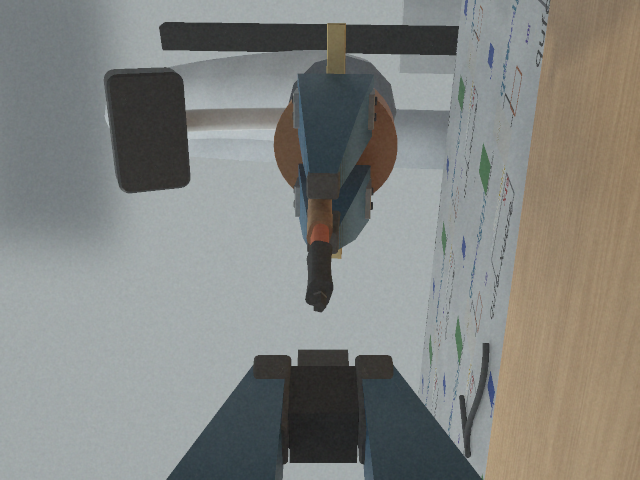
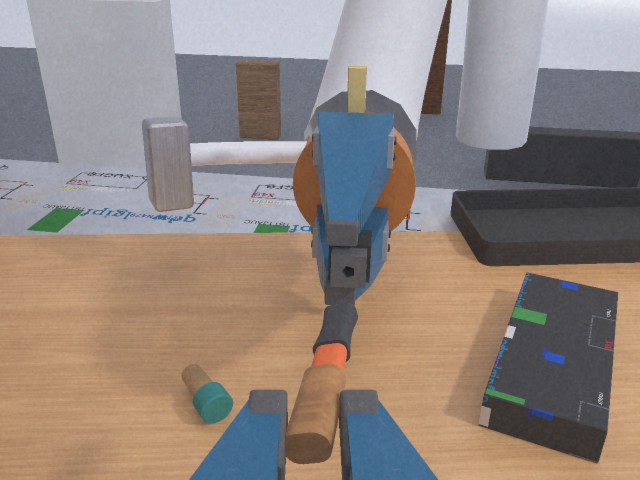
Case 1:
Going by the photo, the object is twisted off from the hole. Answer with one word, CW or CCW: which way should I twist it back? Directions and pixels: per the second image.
CW

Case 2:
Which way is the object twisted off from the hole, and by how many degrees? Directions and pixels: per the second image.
Counterclockwise, 15°

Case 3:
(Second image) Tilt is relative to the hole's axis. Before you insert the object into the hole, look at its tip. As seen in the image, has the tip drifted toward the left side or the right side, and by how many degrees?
The right side, 3 degrees

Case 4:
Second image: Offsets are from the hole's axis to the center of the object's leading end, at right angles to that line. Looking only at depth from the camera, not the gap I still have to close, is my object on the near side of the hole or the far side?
It's on the near side.

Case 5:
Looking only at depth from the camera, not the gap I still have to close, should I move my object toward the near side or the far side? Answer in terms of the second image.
Toward the far side.

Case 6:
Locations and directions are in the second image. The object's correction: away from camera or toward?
Away from the camera.
